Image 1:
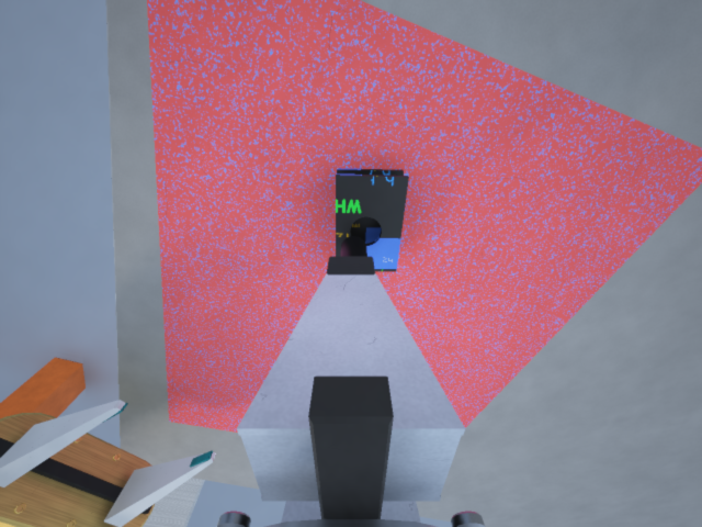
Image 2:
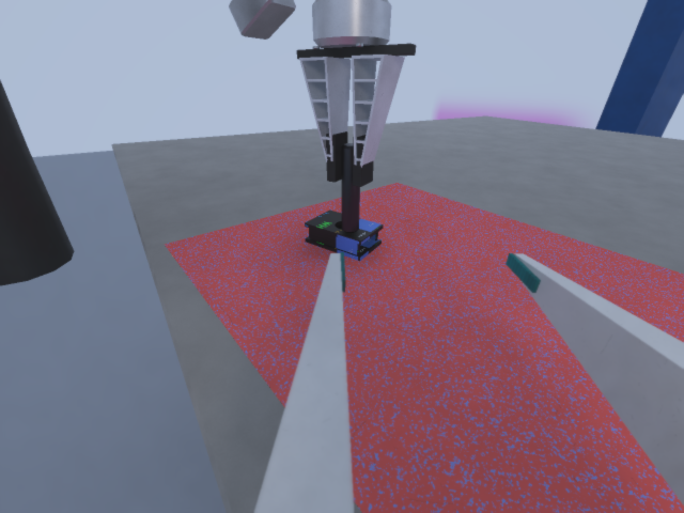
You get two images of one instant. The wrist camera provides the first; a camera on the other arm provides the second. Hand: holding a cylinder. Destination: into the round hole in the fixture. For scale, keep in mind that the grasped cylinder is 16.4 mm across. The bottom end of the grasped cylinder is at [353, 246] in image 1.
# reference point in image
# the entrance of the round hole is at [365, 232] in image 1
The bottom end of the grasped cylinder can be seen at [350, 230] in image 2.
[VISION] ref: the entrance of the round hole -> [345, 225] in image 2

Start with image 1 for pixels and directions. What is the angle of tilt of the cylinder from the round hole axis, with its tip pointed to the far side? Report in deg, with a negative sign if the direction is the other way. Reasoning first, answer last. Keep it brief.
If it were straight, the cylinder would be seen about 27° from end-on
It's seen about 25° from end-on
Its rear end leans 27 - 25 = 2° to the near side, so its tip points to the far side
So: 2
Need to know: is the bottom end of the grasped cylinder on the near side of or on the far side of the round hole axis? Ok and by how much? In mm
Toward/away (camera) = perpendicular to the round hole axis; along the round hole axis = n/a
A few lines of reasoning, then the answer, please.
Image 1: tip at [353, 246], round hole at [365, 232]
Image 2: tip at [350, 230], round hole at [345, 225]
Let g be the gap along the axis, d the offset away from image 1's camera, and s the offset to the right in image 1
s ≈ -8.4 mm
In image 1 it looks 8.3 mm out along the axis: 0.4 g + 0.91 d + 0.06 s = 8.3
In image 2 it looks -4.6 mm out along the axis: 0.91 g - 0.18 d + 0.37 s = -4.6
Solving: g = 0.3 mm, d = 9.6 mm
So: far side, 9.6 mm
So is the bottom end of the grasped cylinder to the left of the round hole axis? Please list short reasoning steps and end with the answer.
Tip at [353, 246], round hole at [365, 232]
Gap along the axis ≈ 0.3 mm
Pushed straight in, it lands at [353, 246]
Its miss has a component of 13.1 px left
Scale that way ≈ 1.56 px/mm
Offset = 13.1 / 1.56 = 8.4 mm
So: yes
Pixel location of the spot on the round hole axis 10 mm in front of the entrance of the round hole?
[366, 238]
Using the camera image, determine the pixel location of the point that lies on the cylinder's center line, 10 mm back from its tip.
[353, 253]
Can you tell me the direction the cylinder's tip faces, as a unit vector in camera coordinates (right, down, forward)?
[0.00, -0.48, 0.88]
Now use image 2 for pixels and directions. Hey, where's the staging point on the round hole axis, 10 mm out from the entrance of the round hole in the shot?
[345, 215]
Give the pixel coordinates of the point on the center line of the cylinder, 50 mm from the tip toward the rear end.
[350, 176]
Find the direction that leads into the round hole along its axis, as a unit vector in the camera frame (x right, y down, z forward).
[-0.02, 0.86, 0.50]
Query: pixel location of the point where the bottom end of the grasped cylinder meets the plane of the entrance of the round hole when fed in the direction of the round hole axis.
[350, 230]
